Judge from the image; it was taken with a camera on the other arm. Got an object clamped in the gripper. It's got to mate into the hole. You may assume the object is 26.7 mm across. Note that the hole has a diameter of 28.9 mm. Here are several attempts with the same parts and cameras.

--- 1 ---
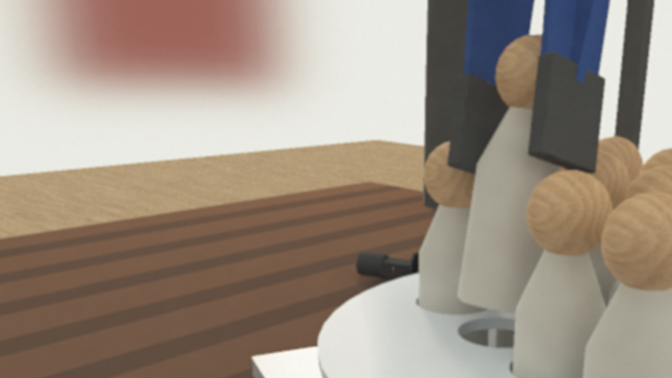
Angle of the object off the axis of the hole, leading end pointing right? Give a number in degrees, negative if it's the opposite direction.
-6

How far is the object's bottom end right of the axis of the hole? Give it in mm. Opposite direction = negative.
-1.2

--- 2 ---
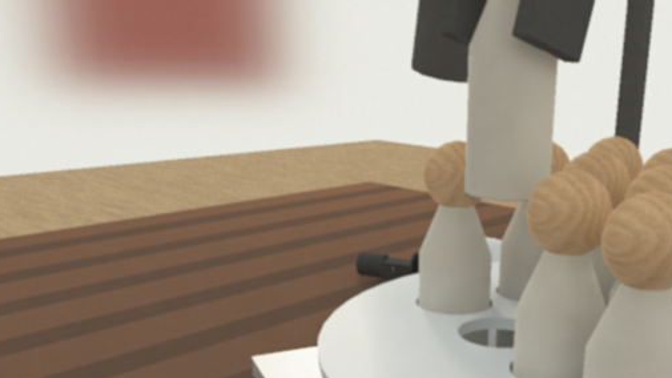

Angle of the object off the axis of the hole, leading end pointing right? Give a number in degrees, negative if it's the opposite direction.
0

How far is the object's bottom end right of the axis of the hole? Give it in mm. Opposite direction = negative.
0.0

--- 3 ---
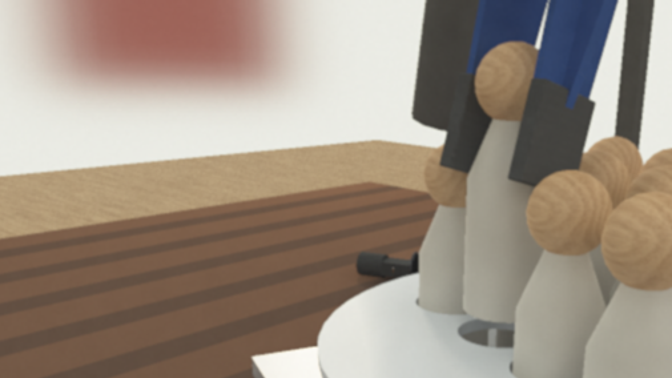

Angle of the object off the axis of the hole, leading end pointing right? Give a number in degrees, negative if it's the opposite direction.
0

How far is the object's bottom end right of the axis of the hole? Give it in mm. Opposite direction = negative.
0.6

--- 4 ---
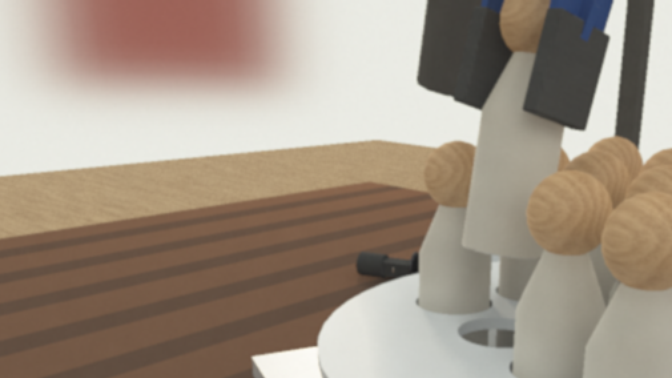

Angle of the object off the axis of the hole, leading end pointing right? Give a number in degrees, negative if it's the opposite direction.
-6

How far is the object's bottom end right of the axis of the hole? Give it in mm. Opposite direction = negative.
-0.6

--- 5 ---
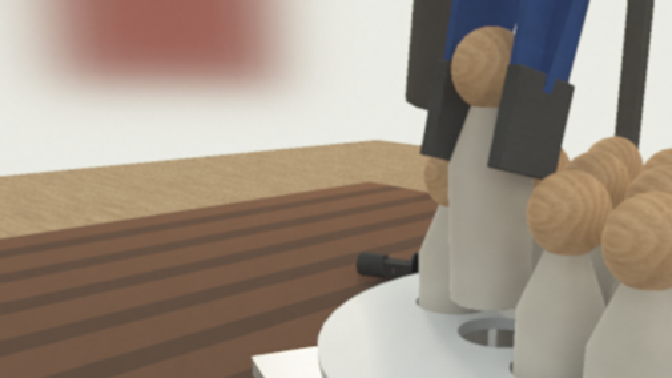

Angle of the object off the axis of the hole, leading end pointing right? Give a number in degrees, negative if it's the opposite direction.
2

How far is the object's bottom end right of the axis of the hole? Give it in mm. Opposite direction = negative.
-3.8

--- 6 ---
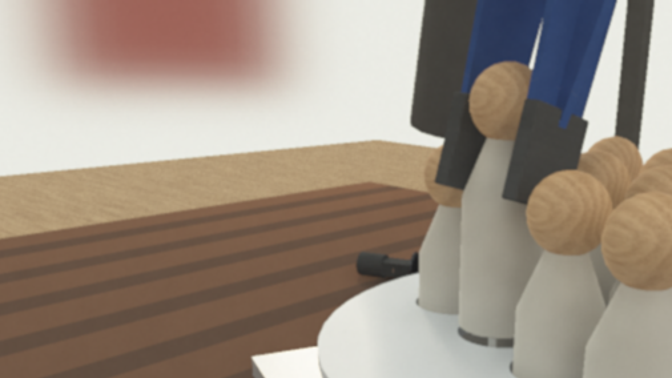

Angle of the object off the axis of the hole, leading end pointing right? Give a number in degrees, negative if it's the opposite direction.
0

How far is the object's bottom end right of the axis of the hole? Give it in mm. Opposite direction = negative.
-0.8

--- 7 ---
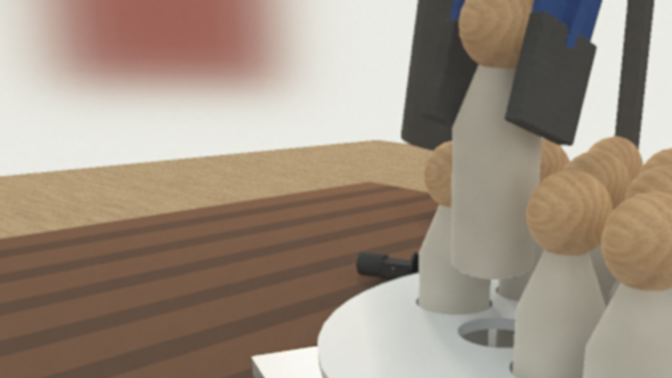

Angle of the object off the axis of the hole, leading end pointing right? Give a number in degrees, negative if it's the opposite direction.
0

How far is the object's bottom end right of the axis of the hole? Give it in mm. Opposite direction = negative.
-3.7

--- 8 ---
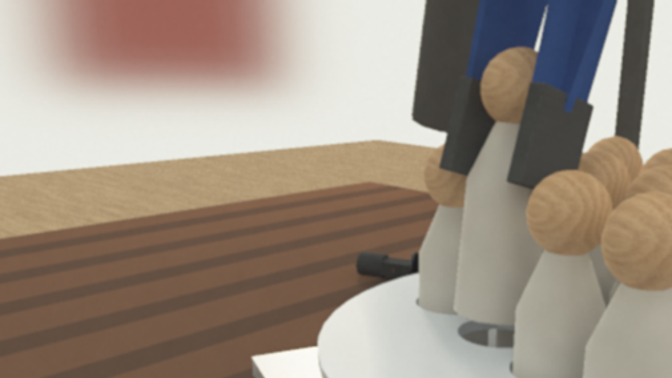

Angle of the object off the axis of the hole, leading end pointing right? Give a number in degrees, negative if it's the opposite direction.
-4

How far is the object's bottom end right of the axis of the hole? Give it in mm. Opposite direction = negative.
-2.4
